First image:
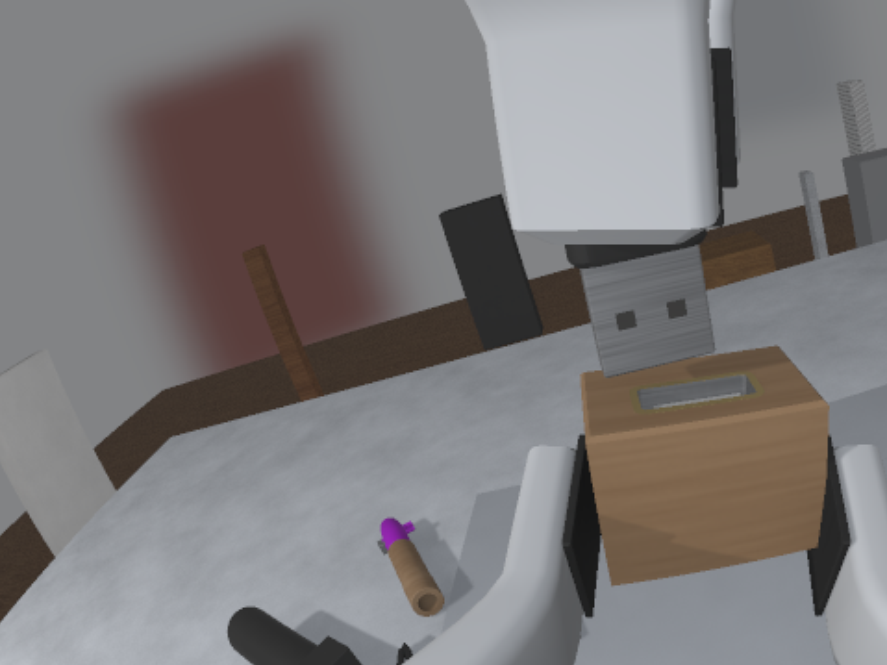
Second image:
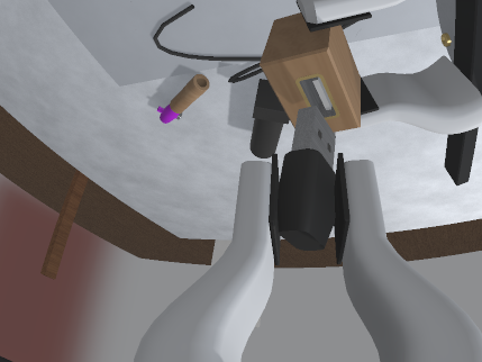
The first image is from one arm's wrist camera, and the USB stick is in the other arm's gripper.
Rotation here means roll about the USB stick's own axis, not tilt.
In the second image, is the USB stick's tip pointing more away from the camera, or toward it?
away
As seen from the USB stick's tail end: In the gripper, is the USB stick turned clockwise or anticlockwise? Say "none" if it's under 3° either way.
anticlockwise
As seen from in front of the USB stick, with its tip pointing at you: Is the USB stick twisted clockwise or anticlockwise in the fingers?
clockwise
